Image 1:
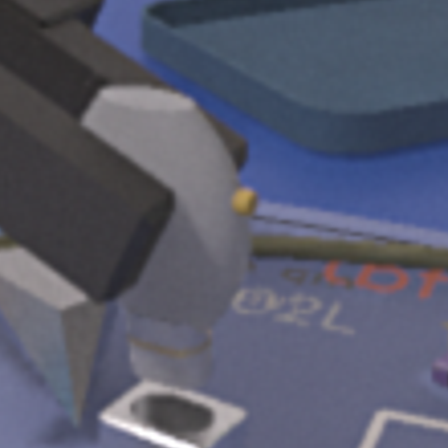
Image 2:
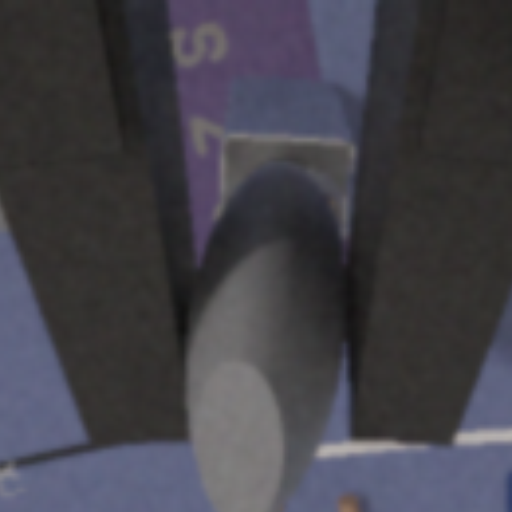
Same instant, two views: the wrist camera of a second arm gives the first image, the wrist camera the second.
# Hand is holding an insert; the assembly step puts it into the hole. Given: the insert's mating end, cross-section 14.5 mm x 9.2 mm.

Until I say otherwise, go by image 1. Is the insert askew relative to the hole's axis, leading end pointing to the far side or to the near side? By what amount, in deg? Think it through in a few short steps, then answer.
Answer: Leading end at (172, 370)
50 mm back along its center line: (147, 105)
If it were straight, that would be at (173, 91)
The difference has a component of 10.7 px to the near side
At about 2.26 px/mm, that's 10.7 / 2.26 = 4.7 mm
Its back end leans asin(4.7 / 50) = 5° that way, so its leading end points to the far side
So: far side, 5°
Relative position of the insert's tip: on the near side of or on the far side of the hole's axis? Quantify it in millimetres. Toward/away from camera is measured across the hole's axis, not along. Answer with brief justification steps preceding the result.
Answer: Image 1: leading end at (172, 370), hole at (173, 412)
Image 2: leading end at (304, 221), hole at (283, 211)
Let g be the gap along the axis, d the offset away from image 1's camera, and s the offset to the right in image 1
s ≈ 0.0 mm
In image 1 it looks 7.2 mm out along the axis: 0.84 g + 0.54 d = 7.2
In image 2 it looks 2.4 mm across the axis (right is positive): 0.88 d + 0.48 s = 2.4
Solving: g = 6.8 mm, d = 2.7 mm
So: far side, 2.7 mm
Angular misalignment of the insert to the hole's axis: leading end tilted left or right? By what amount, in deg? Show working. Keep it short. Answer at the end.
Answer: Leading end at (172, 370)
50 mm back along its center line: (147, 105)
If it were straight, that would be at (173, 91)
The difference has a component of 25.6 px left
At about 6.63 px/mm, that's 25.6 / 6.63 = 3.9 mm
Its back end leans asin(3.9 / 50) = 4° that way, so its leading end points right
So: right, 4°
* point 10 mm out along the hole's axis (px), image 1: (173, 362)
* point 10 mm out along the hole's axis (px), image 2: (284, 240)
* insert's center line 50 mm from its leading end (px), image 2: (241, 440)
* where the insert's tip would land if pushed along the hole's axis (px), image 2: (302, 202)
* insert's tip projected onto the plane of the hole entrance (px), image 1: (173, 404)
